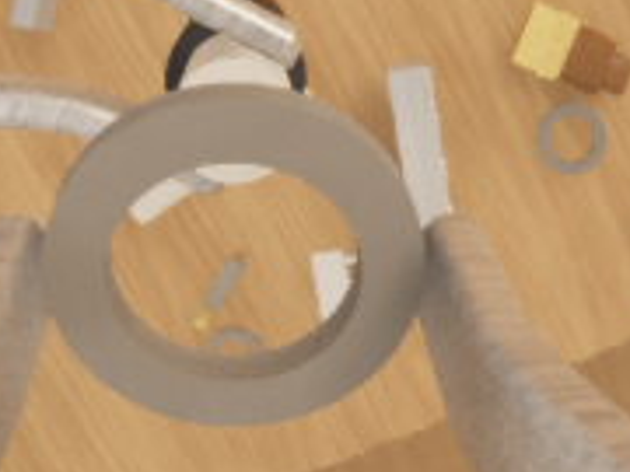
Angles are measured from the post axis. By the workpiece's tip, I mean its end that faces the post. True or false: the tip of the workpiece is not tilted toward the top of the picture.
False
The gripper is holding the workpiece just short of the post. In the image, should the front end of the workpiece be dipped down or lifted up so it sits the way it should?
down
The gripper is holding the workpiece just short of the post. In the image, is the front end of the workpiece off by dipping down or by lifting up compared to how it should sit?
up
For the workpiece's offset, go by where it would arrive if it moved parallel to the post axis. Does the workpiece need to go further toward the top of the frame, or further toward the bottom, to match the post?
Further toward the top
